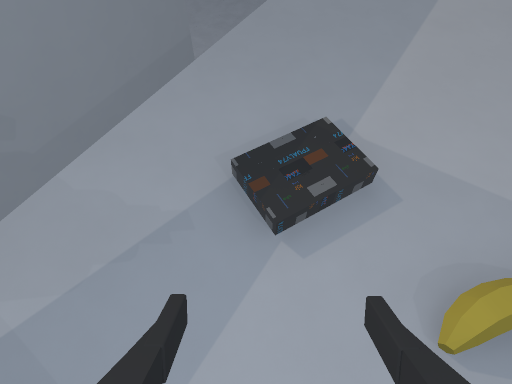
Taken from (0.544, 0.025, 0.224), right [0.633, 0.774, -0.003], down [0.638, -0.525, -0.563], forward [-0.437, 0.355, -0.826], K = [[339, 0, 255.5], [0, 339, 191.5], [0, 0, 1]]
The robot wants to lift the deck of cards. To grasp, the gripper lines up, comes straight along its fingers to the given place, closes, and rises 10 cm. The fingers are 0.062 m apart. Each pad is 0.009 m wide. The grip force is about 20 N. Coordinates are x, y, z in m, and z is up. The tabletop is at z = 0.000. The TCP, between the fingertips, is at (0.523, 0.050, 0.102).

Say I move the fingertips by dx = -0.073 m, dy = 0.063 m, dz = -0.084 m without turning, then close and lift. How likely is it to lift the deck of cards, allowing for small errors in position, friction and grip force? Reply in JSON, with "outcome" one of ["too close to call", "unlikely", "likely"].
{"outcome": "unlikely"}

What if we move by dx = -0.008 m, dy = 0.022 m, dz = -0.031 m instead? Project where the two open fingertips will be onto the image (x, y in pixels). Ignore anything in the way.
(229, 284) and (365, 285)

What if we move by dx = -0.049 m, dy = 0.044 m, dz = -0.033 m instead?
(217, 201) and (331, 202)

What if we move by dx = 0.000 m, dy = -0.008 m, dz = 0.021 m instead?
(150, 308) and (364, 310)
